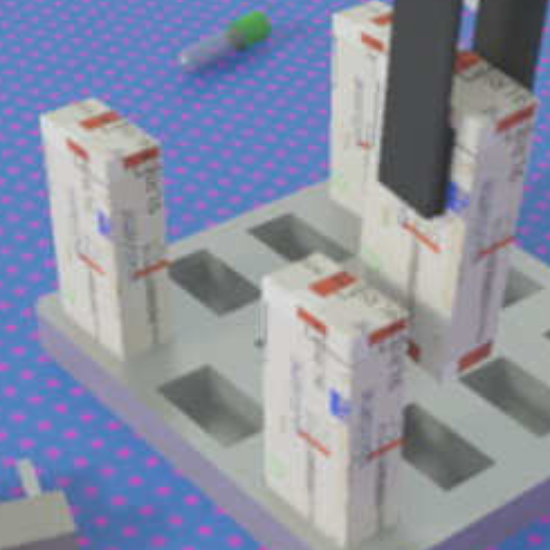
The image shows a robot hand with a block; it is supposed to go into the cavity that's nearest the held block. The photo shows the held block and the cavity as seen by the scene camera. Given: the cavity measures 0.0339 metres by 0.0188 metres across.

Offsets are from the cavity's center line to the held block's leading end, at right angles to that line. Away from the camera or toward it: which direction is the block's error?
Toward the camera.

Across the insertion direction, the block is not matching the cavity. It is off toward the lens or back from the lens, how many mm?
Toward the lens, 5 mm.

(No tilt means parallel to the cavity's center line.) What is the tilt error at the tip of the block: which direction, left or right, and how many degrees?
Left, 2.8°

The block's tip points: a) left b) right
a

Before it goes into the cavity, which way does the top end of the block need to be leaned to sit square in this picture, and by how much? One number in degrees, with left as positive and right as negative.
2.8°

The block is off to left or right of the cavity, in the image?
Left

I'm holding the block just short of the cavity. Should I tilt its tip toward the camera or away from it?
Toward the camera.

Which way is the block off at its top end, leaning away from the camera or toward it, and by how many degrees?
Toward the camera, 7.8°
